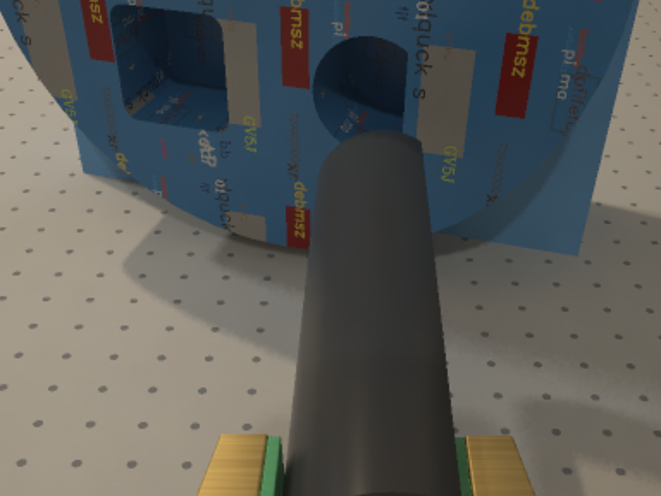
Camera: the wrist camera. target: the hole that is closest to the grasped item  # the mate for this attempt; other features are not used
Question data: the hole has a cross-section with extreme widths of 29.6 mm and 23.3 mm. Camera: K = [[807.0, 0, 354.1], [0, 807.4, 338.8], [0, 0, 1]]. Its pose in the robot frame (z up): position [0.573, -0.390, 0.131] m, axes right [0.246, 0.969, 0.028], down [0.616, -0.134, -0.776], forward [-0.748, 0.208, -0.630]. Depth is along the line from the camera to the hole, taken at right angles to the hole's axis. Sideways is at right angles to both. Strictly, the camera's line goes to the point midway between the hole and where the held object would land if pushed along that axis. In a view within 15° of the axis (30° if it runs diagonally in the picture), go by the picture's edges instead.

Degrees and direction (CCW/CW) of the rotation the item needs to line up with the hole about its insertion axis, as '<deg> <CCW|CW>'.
2 CW
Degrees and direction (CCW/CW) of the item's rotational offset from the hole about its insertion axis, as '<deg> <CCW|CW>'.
2 CCW
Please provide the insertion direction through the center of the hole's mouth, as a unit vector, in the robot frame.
[-0.87, 0.50, 0.00]
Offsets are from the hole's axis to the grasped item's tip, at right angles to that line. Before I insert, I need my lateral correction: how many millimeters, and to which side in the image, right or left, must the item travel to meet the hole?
13.0 mm, left
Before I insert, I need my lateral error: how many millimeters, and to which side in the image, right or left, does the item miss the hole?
13.0 mm, right
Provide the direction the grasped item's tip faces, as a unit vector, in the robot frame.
[-0.97, 0.26, 0.00]
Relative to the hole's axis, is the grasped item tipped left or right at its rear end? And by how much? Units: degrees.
13° right
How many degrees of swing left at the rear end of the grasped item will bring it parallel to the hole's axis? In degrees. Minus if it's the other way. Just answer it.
13
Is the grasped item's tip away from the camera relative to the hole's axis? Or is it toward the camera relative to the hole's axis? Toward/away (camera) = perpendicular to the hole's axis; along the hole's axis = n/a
away
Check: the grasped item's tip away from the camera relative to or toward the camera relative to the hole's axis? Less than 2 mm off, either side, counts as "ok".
away
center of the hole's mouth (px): [370, 97]
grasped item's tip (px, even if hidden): [381, 189]
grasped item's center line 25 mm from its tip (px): [382, 250]
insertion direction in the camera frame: [0.27, -0.60, 0.75]
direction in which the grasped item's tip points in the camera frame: [0.01, -0.63, 0.78]
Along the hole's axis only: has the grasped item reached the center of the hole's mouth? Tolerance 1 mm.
no
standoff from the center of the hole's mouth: 27.8 mm
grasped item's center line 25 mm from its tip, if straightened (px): [350, 247]
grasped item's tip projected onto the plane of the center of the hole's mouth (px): [408, 137]
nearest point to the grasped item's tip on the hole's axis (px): [337, 146]
